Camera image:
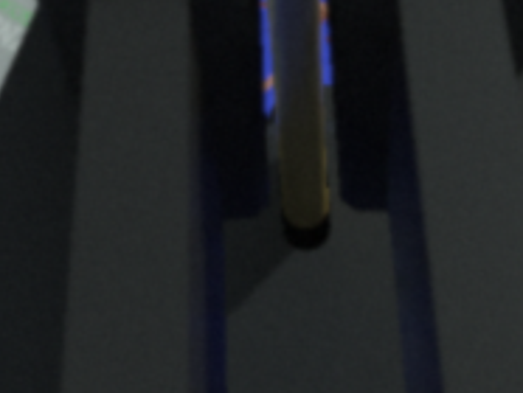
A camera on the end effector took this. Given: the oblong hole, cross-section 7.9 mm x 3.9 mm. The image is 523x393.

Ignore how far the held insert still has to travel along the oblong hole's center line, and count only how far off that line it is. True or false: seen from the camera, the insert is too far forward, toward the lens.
False
